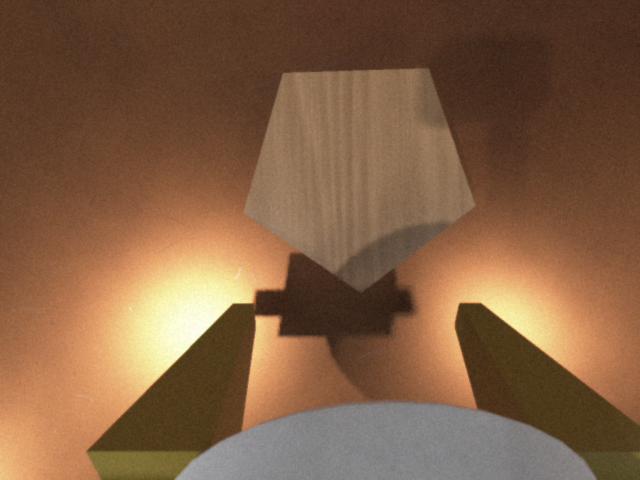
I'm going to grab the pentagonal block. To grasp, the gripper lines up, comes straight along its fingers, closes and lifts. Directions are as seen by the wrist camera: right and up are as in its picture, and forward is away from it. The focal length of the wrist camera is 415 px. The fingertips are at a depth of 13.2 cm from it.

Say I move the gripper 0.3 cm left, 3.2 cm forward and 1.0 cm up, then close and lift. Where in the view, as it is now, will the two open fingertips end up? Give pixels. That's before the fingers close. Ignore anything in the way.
(261, 273) and (422, 273)

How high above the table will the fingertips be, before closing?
0.8 cm

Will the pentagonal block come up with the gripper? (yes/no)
no

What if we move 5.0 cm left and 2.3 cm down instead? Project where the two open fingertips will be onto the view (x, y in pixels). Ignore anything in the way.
(97, 386) and (298, 386)
